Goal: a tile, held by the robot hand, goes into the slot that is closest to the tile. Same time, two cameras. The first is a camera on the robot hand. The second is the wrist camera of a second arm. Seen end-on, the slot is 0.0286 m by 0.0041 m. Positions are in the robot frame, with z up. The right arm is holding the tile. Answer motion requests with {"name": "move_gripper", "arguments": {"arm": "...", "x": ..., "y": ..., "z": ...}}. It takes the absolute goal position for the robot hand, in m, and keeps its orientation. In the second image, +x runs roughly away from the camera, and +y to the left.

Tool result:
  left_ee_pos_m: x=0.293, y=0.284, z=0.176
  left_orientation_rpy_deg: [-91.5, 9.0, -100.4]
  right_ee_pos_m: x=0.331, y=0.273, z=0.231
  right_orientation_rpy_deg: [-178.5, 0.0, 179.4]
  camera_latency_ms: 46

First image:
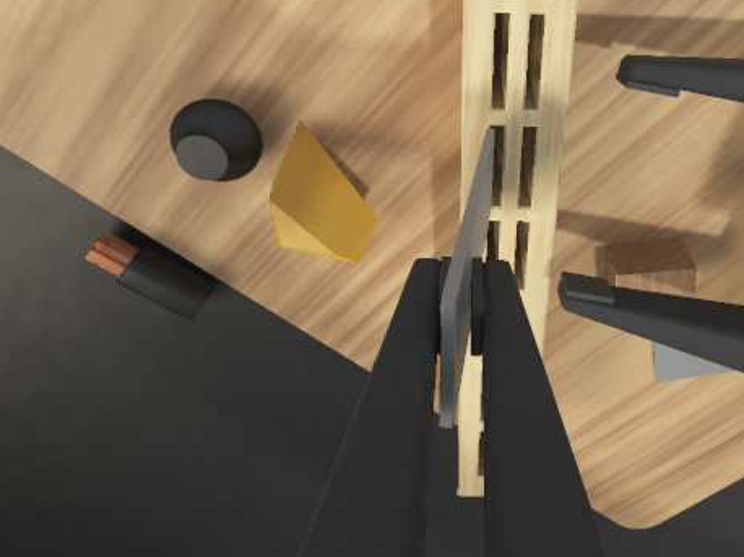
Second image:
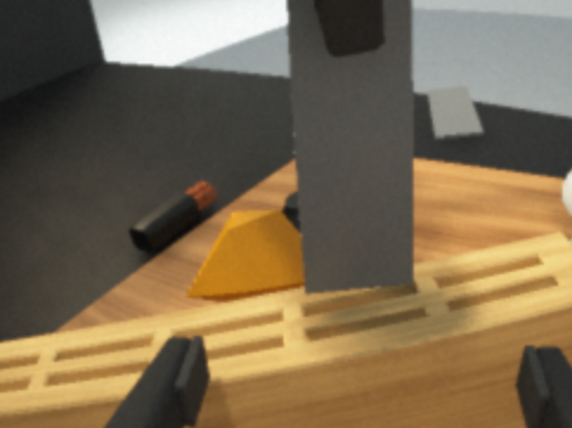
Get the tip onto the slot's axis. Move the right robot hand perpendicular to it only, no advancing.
{"name": "move_gripper", "arguments": {"arm": "right", "x": 0.329, "y": 0.274, "z": 0.231}}
